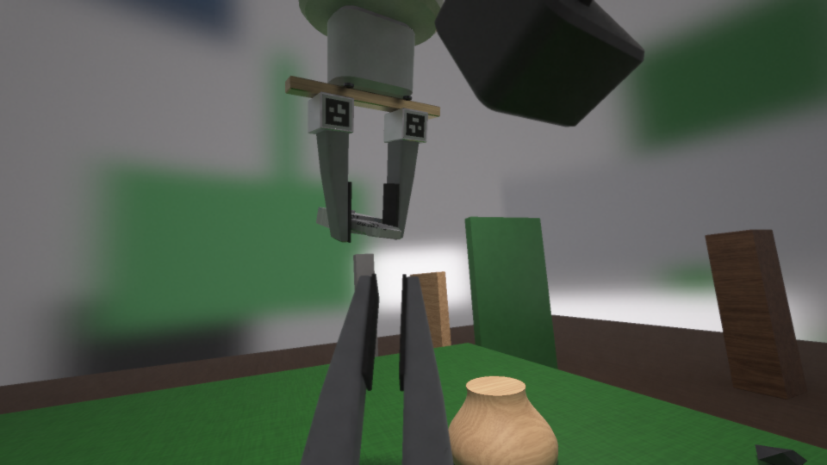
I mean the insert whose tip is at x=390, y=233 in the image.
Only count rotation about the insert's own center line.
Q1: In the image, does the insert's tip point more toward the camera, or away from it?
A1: Toward
